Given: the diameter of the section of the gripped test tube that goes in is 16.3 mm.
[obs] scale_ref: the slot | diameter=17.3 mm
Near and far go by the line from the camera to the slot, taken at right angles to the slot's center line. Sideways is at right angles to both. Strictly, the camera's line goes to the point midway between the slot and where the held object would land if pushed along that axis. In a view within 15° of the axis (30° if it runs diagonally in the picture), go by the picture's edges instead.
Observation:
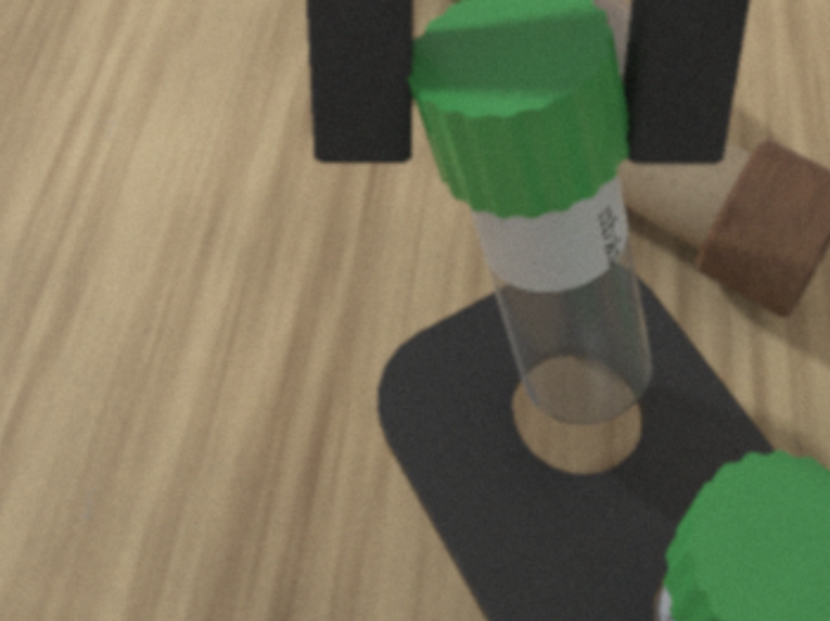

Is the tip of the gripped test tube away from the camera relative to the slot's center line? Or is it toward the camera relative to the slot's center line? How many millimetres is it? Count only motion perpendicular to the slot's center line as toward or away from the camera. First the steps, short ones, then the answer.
Tip at [587, 372], slot at [578, 407]
Gap along the axis ≈ 9.7 mm
Pushed straight in, it lands at [578, 401]
Its miss has a component of 5.6 px away from the camera
Scale that way ≈ 7.11 px/mm
Offset = 5.6 / 7.11 = 0.8 mm
Answer: Away, 0.8 mm

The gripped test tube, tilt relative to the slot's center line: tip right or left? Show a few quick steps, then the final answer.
Tip at [587, 372]
50 mm back along its center line: [514, 72]
If it were straight, that would be at [654, 148]
The difference has a component of 160.1 px left
At about 10.58 px/mm, that's 160.1 / 10.58 = 15.1 mm
Its top leans asin(15.1 / 50) = 18° that way, so its tip points right
Answer: Right

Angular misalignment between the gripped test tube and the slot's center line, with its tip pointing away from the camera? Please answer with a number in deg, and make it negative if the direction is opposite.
-7
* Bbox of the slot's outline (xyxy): [513, 347, 644, 472]
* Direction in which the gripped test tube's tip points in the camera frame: [0.22, 0.75, 0.62]
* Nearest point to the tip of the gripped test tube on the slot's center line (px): [587, 378]
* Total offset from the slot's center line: 0.8 mm
